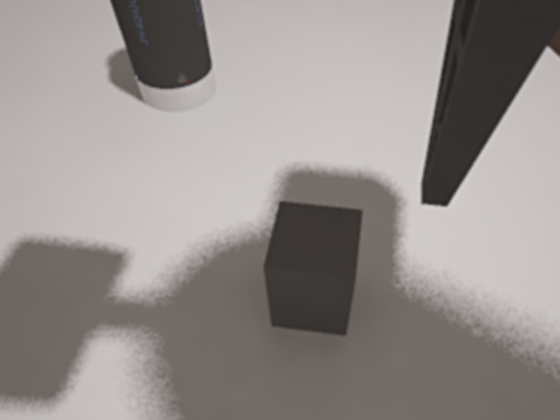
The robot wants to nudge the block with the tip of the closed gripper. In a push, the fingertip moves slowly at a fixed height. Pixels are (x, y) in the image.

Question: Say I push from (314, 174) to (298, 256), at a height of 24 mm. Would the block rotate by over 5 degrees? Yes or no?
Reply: Yes
